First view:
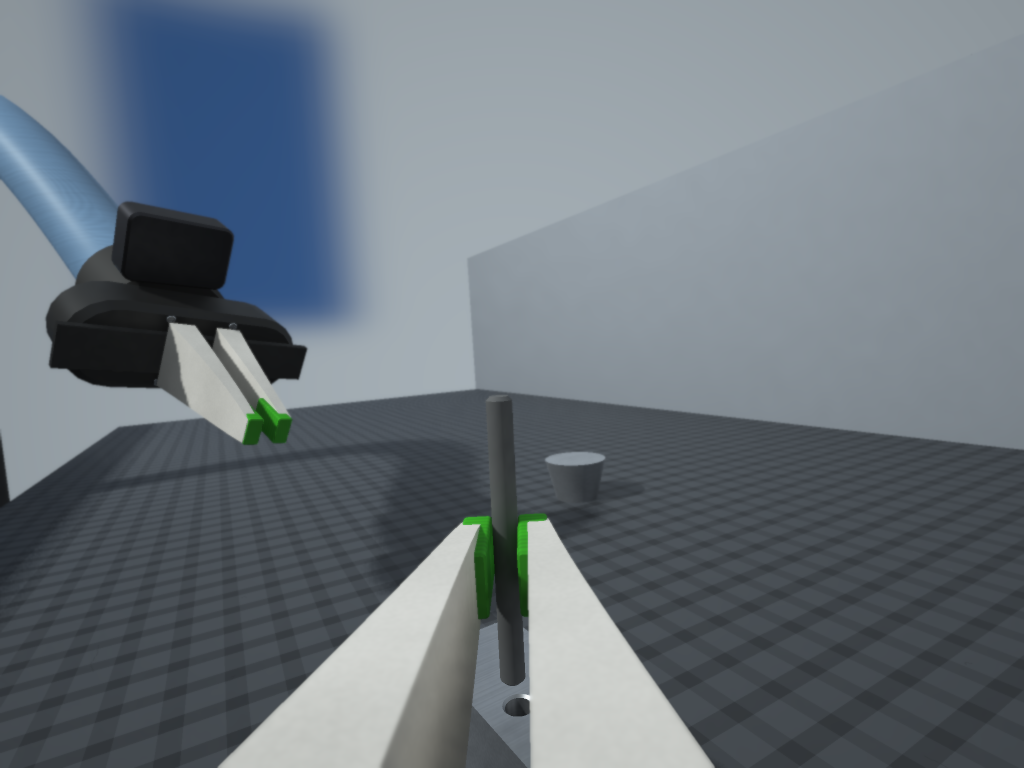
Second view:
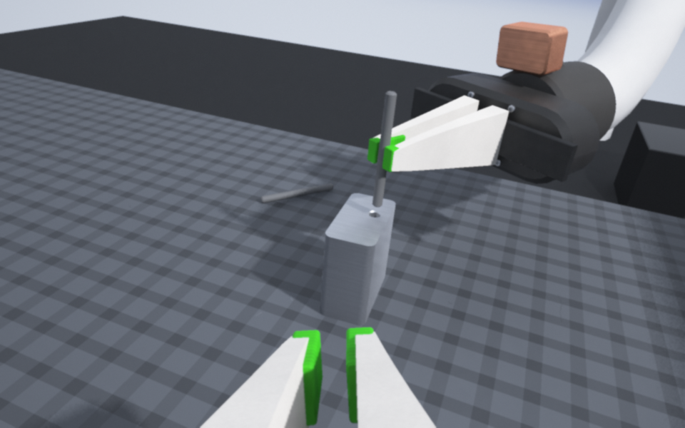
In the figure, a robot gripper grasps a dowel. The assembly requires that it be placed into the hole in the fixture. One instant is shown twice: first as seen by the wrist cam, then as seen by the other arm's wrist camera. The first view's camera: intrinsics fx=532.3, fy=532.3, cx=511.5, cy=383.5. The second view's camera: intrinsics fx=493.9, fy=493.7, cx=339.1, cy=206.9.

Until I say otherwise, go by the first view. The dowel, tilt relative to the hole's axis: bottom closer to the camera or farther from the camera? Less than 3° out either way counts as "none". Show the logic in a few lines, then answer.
Bottom at (512, 680)
50 mm back along its center line: (503, 487)
If it were straight, that would be at (500, 486)
The difference has a component of 0.8 px closer to the camera
At about 1.1 px/mm, that's 0.8 / 1.1 = 0.7 mm
Its tail end leans asin(0.7 / 50) = 1° that way, so its bottom points farther from the camera
=> none
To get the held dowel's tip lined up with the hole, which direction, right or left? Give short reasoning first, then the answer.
Bottom at (512, 680), hole at (518, 704)
Gap along the axis ≈ 6.7 mm
Pushed straight in, it lands at (514, 705)
Its miss has a component of 4.4 px left
Scale that way ≈ 3.94 px/mm
Offset = 4.4 / 3.94 = 1.1 mm
=> Right
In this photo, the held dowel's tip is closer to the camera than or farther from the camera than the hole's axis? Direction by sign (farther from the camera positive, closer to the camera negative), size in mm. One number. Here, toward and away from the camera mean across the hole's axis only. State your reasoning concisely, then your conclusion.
The first view: bottom at (512, 680), hole at (518, 704)
The second view: bottom at (377, 205), hole at (374, 214)
Let g be the gap along the axis, d the offset away from the first view's camera, and s the offset to the right in the first view
s ≈ -1.1 mm
In the first view it looks 5.4 mm out along the axis: 0.81 g + 0.58 d = 5.4
In the second view it looks 5.5 mm out along the axis: 0.87 g - 0.36 d + 0.33 s = 5.5
Solving: g = 6.7 mm, d = -0.1 mm
=> -0.1
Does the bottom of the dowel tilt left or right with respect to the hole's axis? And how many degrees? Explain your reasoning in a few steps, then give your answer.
Bottom at (512, 680)
50 mm back along its center line: (503, 487)
If it were straight, that would be at (500, 486)
The difference has a component of 2.5 px right
At about 4.09 px/mm, that's 2.5 / 4.09 = 0.6 mm
Its tail end leans asin(0.6 / 50) = 1° that way, so its bottom points left
=> Left, 1°
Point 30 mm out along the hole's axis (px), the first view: (511, 590)
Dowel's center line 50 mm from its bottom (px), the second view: (386, 130)
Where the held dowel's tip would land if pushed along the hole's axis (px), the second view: (375, 214)
